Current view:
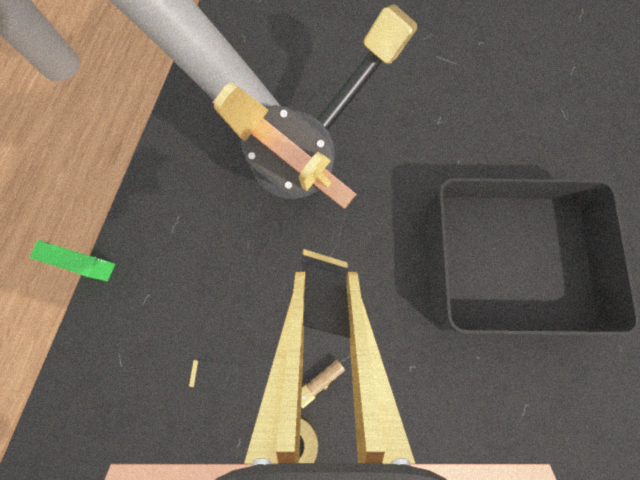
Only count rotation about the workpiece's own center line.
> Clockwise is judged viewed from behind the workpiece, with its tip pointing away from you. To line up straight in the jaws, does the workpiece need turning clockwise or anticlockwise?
anticlockwise
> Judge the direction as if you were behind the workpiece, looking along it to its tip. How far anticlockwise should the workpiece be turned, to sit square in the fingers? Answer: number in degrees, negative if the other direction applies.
22
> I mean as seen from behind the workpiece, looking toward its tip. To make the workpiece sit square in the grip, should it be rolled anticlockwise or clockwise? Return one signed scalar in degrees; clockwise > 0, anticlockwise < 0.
-22
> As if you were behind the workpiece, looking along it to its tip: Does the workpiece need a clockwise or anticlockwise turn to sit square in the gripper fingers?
anticlockwise
